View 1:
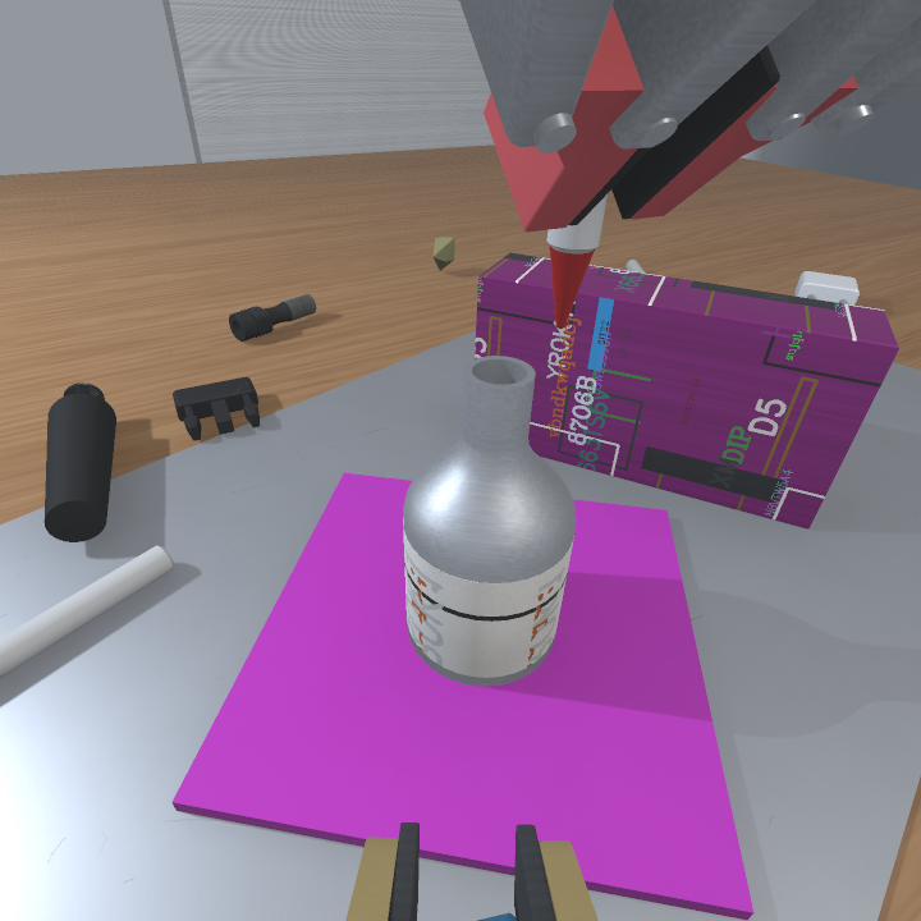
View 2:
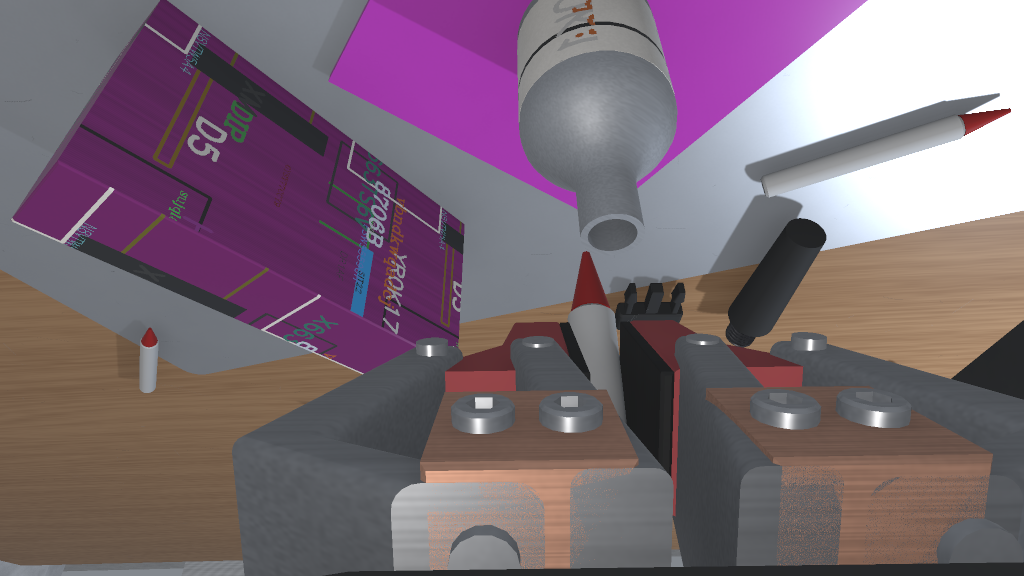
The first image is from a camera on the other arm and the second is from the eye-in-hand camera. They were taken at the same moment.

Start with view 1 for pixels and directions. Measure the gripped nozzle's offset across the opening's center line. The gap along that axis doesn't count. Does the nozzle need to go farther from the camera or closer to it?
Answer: Farther from the camera, by 2.1 mm.

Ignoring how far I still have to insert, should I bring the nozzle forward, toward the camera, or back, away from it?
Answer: I should bring it back.

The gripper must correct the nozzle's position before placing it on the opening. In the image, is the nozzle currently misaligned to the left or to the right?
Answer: To the right

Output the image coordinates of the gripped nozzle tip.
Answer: (560, 326)

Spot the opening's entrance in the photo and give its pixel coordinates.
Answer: (499, 371)

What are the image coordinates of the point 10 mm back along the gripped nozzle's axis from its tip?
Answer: (567, 277)

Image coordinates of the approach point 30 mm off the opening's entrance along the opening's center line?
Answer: (510, 227)

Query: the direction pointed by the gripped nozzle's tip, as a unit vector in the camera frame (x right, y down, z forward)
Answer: [-0.04, 0.82, 0.57]

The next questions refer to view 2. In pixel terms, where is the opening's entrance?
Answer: (612, 235)

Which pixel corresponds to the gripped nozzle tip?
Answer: (586, 253)

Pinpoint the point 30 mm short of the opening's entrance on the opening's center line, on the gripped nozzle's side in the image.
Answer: (627, 344)

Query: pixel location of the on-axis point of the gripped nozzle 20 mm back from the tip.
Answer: (592, 333)

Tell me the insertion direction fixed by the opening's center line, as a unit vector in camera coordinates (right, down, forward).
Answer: [-0.01, -0.82, 0.57]

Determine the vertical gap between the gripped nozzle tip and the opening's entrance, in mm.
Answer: 12.1

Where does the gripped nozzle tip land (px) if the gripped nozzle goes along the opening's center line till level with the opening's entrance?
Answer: (581, 212)

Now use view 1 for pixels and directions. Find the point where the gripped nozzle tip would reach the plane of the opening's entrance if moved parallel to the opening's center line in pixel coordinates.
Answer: (552, 380)
